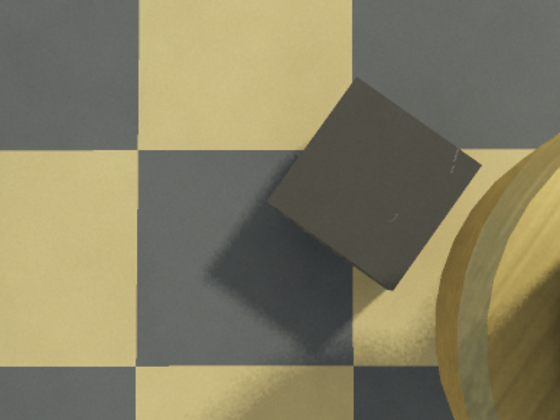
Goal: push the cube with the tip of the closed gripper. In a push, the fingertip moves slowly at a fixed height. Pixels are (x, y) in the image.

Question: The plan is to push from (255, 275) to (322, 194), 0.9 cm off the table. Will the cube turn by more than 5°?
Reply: Yes

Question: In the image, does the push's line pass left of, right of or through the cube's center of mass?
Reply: Left of it

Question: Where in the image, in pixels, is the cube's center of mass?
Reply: (372, 191)

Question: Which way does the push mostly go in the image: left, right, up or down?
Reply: up
